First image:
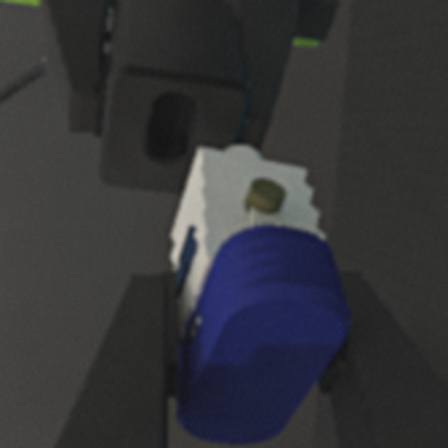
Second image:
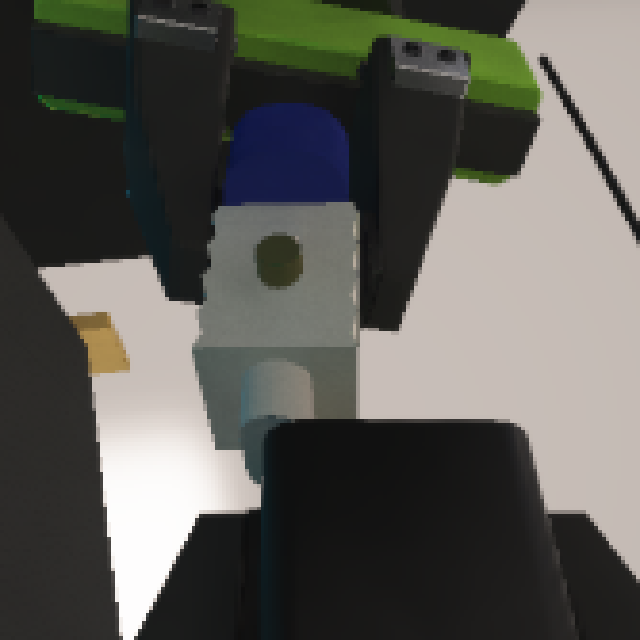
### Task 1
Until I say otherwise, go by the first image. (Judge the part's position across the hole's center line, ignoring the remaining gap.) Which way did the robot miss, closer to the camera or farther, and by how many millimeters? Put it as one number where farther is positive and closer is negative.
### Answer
+9.2 mm

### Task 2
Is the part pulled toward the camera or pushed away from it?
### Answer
pushed

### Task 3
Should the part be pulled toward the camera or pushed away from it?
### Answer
pulled

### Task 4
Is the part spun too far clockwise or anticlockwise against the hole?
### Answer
clockwise

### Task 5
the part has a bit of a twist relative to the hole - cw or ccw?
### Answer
cw

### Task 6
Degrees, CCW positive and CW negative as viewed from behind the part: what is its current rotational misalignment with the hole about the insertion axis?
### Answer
-4°

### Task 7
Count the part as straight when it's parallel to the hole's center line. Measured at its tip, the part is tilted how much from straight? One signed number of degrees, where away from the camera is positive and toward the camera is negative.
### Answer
+6°

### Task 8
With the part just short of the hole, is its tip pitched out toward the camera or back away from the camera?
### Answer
Back away from the camera

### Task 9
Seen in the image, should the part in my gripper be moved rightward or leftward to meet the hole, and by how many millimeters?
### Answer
Leftward, 14.4 mm

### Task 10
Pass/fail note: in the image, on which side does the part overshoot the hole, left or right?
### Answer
Right

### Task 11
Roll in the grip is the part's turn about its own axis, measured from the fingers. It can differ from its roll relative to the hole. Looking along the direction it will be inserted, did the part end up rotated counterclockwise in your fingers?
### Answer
No

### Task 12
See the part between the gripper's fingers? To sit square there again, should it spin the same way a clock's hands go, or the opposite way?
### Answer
It should spin the opposite way to a clock's hands, by 14°.
